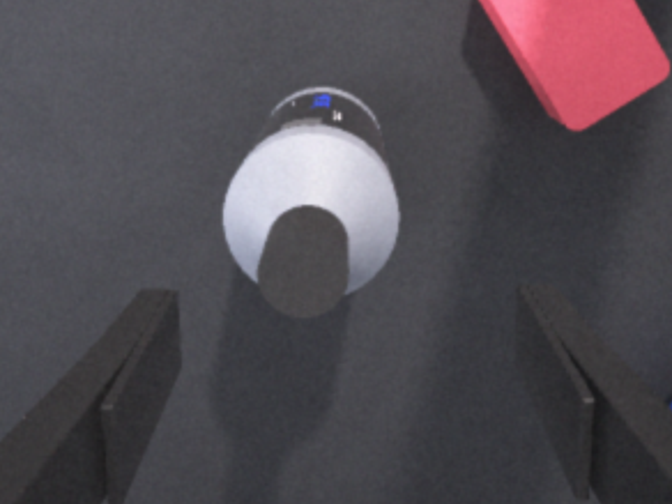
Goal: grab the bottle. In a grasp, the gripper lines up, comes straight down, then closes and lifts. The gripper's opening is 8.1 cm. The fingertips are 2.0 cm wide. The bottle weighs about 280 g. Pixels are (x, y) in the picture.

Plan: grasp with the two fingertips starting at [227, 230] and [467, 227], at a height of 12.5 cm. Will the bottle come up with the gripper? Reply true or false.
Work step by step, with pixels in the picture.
Way in: clear.
The fingers overlap it by 2.2 cm from their tips.
Width at the pads: 2.9 cm
Once gripped, the pads press on it head-on.
Weight: about 280 g
Center of mass: [316, 182], 0.6 cm horizontally from the middle of where it's gripped
The pads can hold that.
Answer: true
